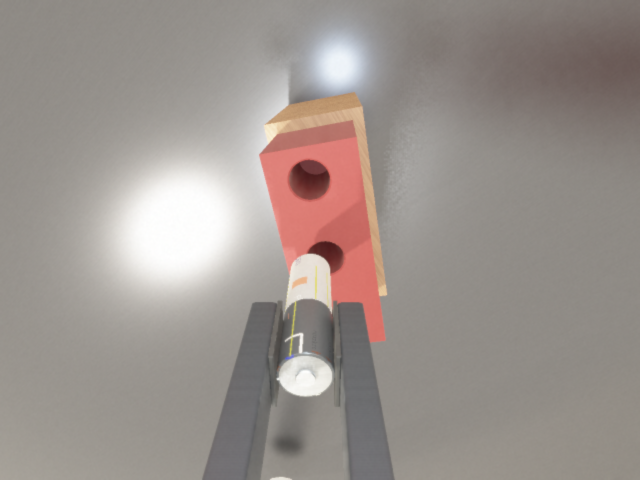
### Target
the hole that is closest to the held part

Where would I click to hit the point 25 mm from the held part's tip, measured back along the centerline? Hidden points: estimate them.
(309, 301)
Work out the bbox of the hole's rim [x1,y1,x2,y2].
[306, 241, 344, 274]
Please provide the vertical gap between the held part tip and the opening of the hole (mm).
14
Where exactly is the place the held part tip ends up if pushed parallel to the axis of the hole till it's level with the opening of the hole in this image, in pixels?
(312, 256)
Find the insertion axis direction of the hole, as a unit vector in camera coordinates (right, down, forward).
[0.05, -0.43, 0.90]
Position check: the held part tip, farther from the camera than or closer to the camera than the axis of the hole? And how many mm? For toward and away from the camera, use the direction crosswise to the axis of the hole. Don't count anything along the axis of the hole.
0 mm
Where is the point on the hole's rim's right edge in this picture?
(344, 260)
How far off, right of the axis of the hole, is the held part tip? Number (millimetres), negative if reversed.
-7
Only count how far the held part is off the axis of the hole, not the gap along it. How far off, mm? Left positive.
7 mm
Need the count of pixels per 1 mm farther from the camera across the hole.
1.7
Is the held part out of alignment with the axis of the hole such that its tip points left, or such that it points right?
Left
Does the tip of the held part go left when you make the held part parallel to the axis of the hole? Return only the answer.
No
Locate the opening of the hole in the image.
(325, 258)
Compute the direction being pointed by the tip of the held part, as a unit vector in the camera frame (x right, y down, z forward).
[0.00, -0.43, 0.90]
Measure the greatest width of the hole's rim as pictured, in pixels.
38
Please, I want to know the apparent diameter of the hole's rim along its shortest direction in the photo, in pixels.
33
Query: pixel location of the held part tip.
(310, 270)
